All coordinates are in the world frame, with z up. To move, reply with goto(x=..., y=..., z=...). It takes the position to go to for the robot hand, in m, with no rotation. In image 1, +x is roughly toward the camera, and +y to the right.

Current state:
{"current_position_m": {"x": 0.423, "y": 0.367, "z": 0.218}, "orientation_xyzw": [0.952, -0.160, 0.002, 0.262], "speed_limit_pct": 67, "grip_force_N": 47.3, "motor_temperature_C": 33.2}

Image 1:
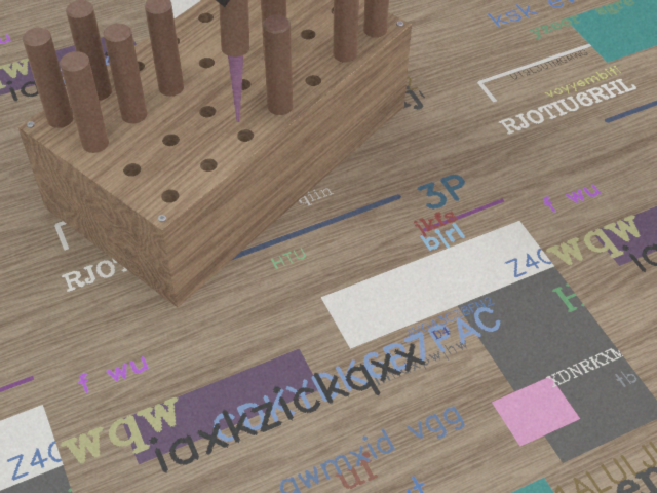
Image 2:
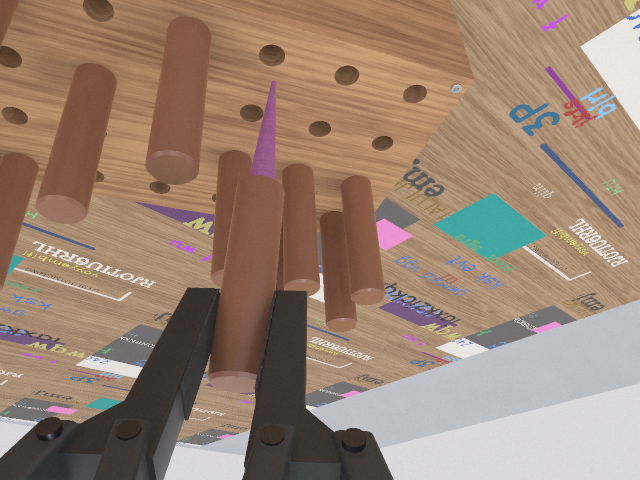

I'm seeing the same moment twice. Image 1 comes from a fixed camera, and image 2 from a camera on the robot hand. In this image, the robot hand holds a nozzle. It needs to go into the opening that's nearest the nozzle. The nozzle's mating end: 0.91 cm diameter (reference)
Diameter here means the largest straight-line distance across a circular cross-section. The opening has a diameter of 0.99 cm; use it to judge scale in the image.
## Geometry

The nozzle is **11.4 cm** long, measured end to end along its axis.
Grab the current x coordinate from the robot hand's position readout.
0.423 m
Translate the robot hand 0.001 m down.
goto(x=0.423, y=0.367, z=0.217)
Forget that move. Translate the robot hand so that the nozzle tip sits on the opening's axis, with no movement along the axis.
goto(x=0.424, y=0.371, z=0.218)
